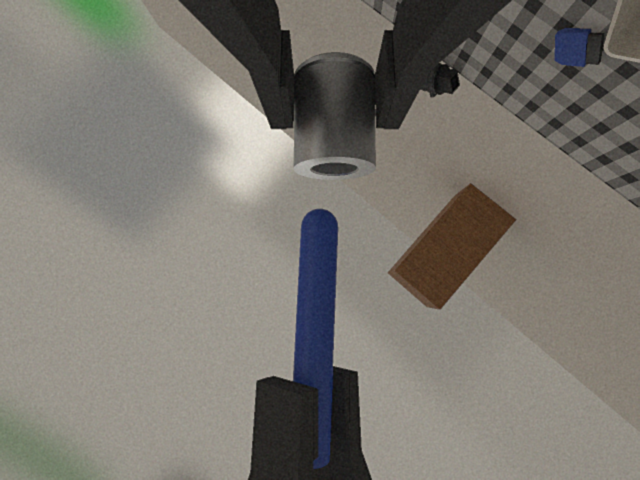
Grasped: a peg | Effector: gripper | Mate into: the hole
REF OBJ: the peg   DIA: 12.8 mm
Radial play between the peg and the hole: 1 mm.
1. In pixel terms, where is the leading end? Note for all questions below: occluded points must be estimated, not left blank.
[320, 209]

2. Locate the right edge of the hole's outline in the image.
[357, 169]

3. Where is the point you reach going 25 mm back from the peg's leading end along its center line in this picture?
[317, 282]

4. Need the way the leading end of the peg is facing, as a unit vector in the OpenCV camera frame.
[0.04, -0.99, 0.13]

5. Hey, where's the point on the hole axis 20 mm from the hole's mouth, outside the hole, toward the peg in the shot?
[334, 231]

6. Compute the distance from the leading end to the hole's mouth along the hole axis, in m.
0.012

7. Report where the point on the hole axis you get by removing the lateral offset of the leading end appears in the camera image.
[334, 205]

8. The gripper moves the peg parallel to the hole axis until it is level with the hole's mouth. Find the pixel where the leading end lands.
[320, 175]

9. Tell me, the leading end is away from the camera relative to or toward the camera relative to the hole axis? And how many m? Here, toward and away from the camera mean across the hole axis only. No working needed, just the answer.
0.008 m away

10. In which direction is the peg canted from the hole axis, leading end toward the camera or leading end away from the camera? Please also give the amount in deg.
3.5 deg away

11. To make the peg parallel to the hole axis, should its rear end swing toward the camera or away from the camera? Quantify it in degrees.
3.5 deg away

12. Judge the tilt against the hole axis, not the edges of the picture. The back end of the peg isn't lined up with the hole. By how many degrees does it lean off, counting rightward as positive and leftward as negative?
-2.5°

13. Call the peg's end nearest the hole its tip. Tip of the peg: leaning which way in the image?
Right
